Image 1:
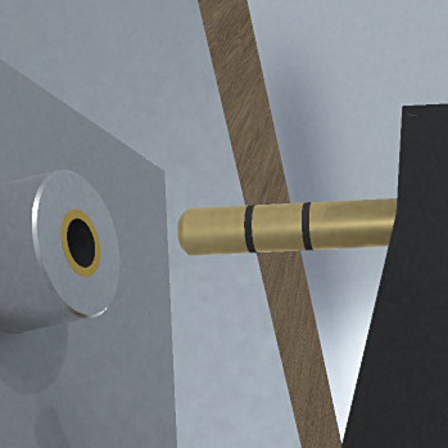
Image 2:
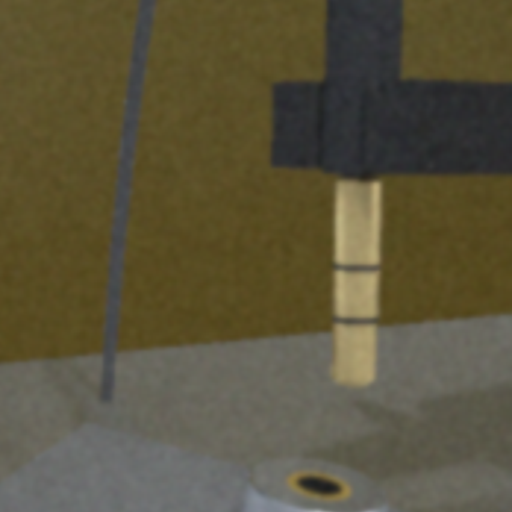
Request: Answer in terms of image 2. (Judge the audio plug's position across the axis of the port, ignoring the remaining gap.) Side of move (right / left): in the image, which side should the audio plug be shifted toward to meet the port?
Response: Left

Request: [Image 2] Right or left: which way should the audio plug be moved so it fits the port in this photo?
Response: left

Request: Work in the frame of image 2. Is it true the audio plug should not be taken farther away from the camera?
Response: Yes

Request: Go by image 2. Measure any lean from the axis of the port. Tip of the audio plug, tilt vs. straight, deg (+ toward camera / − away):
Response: 8°

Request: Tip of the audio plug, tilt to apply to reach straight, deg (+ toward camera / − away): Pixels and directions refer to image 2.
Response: -8°

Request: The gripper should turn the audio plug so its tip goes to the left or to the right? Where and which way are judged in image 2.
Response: So the tip goes to the left.

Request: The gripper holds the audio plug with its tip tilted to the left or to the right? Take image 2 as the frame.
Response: The tip is tilted to the right.
